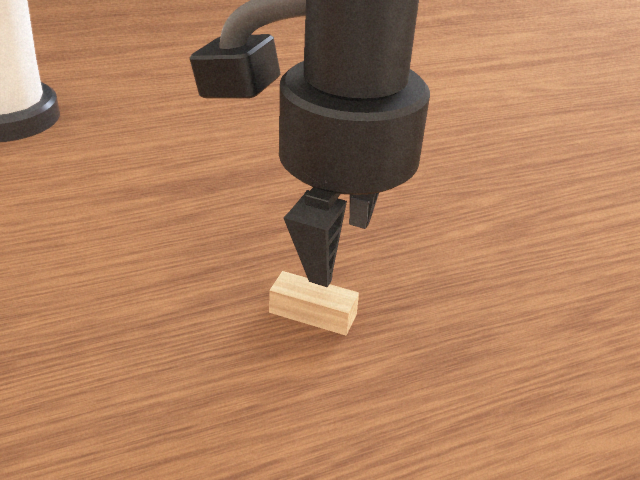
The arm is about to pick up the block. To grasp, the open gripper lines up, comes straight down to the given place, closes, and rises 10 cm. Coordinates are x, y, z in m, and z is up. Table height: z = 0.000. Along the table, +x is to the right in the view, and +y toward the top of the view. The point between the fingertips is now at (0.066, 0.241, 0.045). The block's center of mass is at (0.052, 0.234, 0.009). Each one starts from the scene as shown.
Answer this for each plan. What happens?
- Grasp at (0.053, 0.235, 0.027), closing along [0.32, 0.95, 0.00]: The fingers miss it, and close on air.
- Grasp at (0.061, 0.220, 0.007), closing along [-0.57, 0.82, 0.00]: A finger hits the block on the way in.
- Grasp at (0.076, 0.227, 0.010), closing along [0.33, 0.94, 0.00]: It's held firmly, and lifts cleanly.
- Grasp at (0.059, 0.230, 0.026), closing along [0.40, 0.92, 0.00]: The fingers miss it, and close on air.
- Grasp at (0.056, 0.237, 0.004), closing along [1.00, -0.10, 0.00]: A finger hits the block on the way in.
